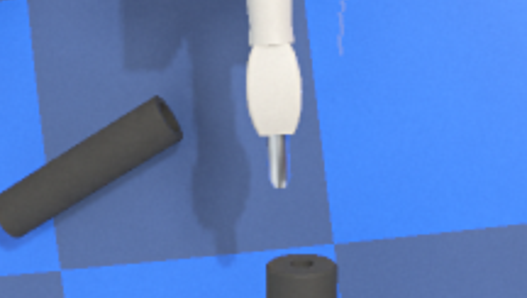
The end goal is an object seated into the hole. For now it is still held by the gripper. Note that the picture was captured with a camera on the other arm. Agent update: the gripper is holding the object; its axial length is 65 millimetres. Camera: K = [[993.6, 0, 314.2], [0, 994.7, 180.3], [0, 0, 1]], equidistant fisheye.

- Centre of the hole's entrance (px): [301, 263]
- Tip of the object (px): [280, 186]
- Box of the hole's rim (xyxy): [288, 259, 314, 267]
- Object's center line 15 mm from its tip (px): [274, 91]
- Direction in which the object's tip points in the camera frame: [0.06, 0.99, 0.13]
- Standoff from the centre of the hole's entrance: 8.2 mm
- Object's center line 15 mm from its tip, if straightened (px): [279, 92]
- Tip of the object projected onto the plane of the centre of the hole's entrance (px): [280, 236]

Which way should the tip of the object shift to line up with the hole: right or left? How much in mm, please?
3.2 mm right

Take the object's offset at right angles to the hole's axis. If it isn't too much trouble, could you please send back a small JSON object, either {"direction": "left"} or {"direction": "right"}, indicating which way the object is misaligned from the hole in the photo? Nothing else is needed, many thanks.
{"direction": "left"}

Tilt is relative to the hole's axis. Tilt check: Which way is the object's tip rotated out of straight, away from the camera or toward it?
The tip is rotated 6° toward the camera.

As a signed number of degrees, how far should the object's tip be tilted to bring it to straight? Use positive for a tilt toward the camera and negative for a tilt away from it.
-6°

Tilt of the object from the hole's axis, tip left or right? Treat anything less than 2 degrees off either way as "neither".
Right

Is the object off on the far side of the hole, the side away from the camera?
Yes
